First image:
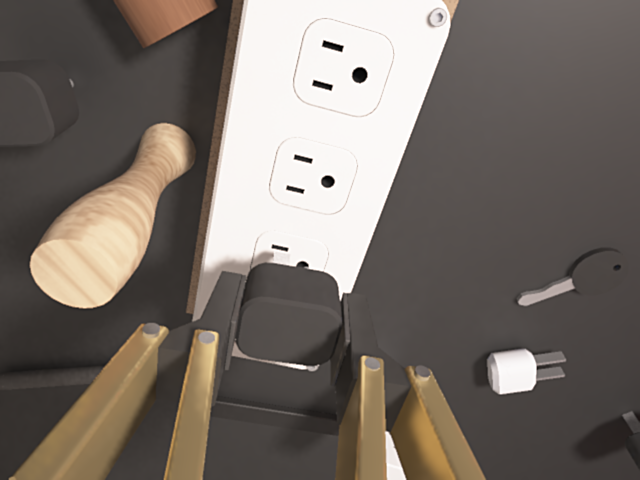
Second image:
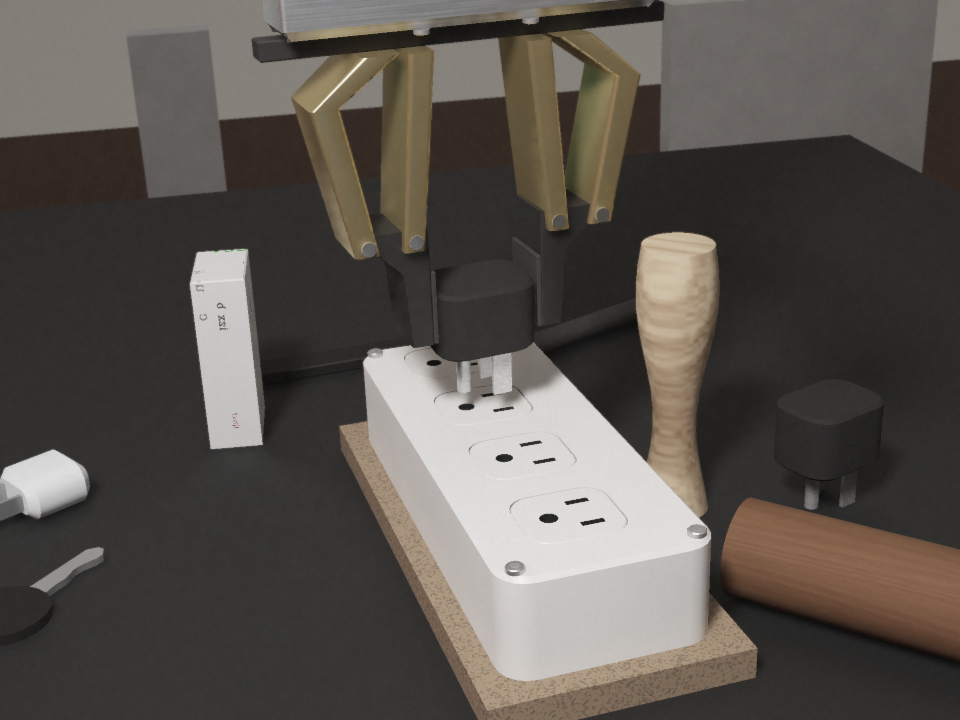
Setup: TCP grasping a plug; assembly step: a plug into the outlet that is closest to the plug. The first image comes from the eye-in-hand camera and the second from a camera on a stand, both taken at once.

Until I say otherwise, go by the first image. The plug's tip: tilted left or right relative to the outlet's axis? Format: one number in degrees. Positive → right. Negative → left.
-1

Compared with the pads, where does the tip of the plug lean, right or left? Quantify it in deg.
left, 1°

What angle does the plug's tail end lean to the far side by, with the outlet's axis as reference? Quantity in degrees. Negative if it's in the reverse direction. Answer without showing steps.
-3

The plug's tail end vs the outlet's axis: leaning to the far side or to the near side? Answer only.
near side

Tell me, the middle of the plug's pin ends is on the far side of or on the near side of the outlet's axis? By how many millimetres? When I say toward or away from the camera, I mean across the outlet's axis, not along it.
near side, 2 mm

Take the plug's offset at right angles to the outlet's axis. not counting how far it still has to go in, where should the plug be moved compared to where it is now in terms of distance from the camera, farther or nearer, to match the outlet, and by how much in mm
farther, 2 mm
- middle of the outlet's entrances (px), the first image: (288,263)
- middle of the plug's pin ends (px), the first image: (292,269)
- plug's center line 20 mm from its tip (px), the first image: (290,299)
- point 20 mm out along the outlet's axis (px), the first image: (285,293)
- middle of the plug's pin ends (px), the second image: (481,387)
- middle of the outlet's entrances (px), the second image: (483,404)
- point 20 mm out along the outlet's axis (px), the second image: (481,349)
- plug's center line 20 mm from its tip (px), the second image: (479,333)
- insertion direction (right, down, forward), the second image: [0.04, 0.92, 0.40]
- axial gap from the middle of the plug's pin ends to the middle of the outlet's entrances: 7 mm
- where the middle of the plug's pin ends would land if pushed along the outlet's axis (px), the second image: (481,407)
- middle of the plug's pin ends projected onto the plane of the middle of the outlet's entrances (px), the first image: (293,258)

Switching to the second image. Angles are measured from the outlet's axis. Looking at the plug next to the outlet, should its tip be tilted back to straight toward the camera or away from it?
Its tip should be tilted back toward the camera.

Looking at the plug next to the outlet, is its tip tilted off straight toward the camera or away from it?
Its tip is tilted off away from the camera.
